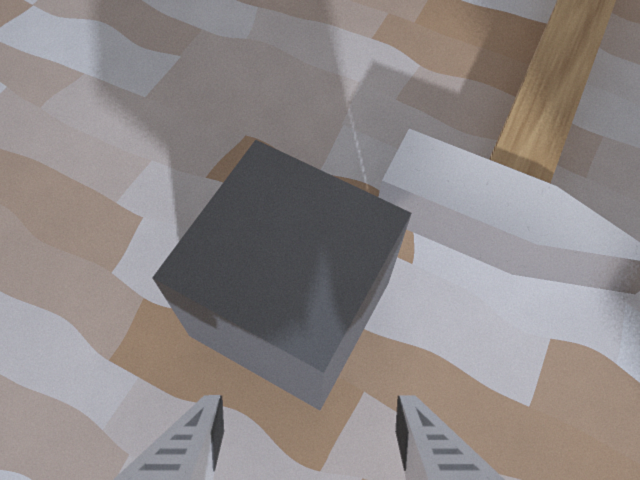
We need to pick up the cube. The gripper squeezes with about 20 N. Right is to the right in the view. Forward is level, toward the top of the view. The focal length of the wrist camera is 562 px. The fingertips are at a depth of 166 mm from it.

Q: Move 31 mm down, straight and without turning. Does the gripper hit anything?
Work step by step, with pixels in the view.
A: Path of the gripper's tip: [310, 413] to [310, 429]
Height above the table: 64 mm to 33 mm
Nothing is in the way.
Answer: No.

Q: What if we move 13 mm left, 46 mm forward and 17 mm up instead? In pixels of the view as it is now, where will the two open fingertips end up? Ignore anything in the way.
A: [184, 248] and [352, 249]
